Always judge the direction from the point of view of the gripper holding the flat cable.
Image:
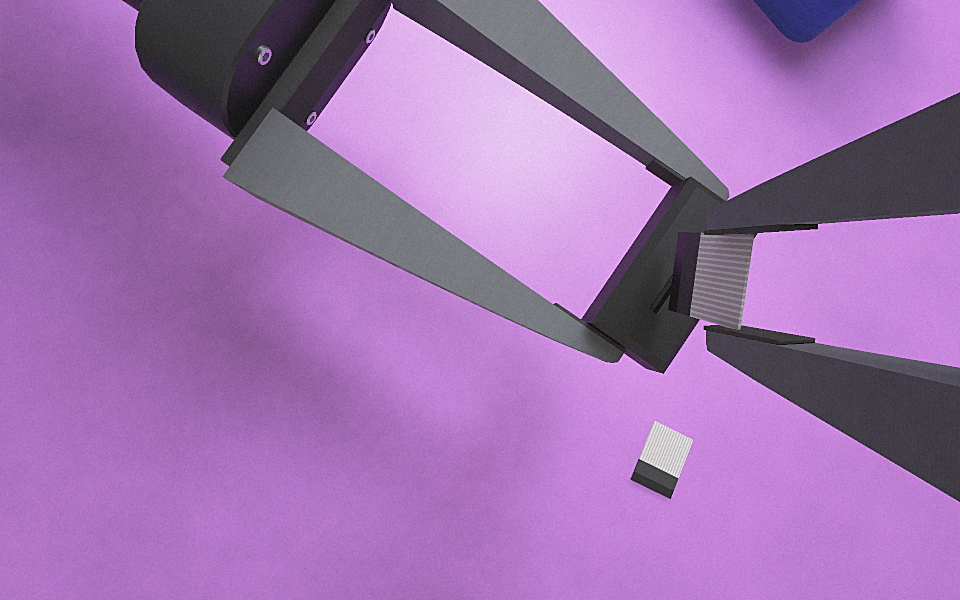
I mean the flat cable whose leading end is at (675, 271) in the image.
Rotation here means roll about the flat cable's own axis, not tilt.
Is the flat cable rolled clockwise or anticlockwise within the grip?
Clockwise
